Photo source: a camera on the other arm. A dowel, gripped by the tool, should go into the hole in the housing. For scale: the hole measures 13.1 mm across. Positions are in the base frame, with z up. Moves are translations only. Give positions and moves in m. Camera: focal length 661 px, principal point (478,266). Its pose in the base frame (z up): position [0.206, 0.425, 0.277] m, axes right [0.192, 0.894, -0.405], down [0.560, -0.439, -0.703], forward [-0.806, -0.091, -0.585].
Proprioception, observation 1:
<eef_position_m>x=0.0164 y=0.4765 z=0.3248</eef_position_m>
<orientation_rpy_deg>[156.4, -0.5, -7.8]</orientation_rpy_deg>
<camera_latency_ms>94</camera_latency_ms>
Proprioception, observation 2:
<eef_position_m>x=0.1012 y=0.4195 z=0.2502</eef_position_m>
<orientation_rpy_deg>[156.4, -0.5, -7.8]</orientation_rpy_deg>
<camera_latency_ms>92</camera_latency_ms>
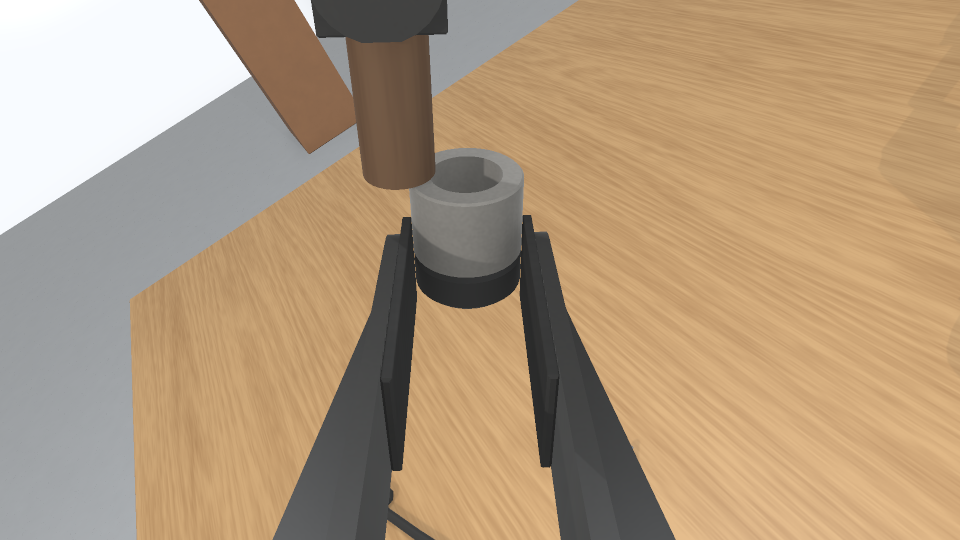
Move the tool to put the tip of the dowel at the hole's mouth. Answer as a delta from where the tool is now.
x=0.0023 y=0.0103 z=-0.0052
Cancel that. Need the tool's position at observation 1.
x=0.0164 y=0.4765 z=0.3248
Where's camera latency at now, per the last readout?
92 ms
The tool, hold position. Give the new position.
x=0.1012 y=0.4195 z=0.2502
